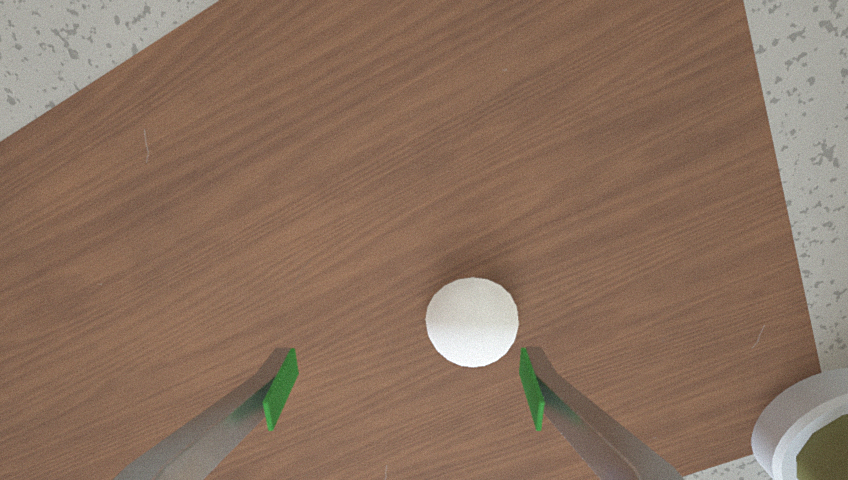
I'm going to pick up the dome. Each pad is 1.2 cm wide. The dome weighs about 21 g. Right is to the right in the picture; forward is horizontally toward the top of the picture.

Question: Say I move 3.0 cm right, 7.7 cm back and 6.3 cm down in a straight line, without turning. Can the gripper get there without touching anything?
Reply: Yes
